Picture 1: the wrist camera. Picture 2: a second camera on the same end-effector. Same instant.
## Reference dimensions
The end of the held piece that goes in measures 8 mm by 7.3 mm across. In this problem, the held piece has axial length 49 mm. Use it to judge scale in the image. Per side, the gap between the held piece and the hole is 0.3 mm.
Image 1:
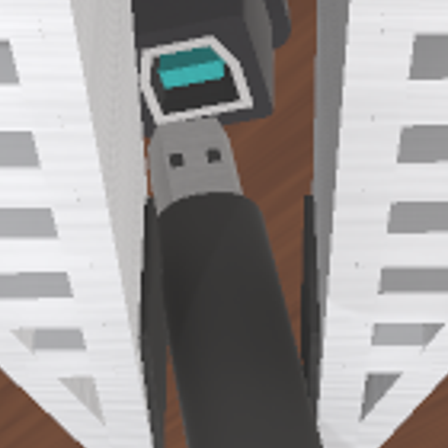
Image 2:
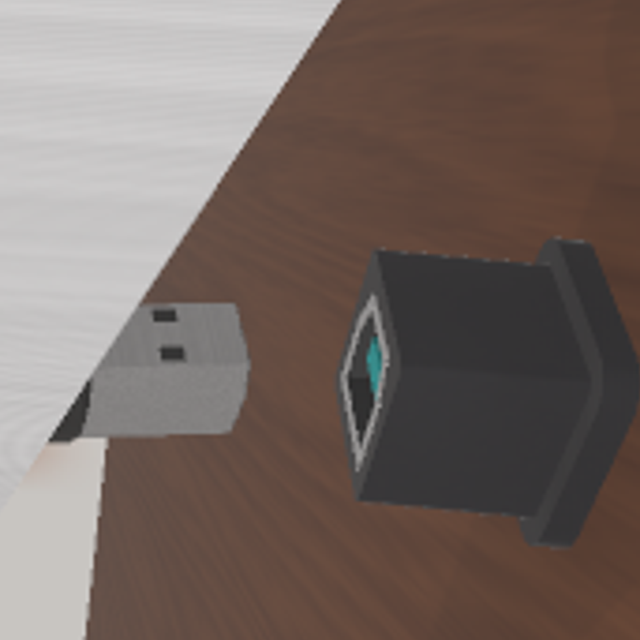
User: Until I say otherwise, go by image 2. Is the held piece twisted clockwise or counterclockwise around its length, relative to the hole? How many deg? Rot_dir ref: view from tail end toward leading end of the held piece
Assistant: 14° clockwise
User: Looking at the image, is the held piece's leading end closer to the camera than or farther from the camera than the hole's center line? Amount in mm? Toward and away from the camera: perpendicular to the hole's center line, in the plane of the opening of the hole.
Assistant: 0.0 mm
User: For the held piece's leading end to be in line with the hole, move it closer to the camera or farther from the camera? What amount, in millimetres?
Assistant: 0.0 mm
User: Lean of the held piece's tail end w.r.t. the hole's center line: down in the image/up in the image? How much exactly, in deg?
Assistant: 7° down
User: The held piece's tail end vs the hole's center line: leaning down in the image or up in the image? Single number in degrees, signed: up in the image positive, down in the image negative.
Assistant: -7
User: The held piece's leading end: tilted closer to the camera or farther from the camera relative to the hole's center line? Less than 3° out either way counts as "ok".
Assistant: Farther
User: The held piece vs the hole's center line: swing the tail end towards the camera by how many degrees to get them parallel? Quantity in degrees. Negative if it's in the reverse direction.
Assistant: -8
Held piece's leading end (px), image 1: (188, 147)
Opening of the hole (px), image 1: (191, 80)
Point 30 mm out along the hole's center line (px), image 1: (182, 305)
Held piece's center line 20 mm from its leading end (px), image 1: (220, 295)
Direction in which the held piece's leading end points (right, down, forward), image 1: [-0.18, -0.75, 0.63]
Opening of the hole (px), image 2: (365, 374)
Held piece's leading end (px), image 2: (233, 361)
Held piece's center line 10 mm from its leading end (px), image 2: (102, 365)
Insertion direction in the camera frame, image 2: [1.00, 0.09, -0.03]
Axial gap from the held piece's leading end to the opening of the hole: 9.9 mm
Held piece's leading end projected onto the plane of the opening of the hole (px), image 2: (365, 373)
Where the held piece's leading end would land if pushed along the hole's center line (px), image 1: (191, 80)
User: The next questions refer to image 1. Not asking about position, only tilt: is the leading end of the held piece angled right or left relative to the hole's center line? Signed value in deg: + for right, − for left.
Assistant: -10
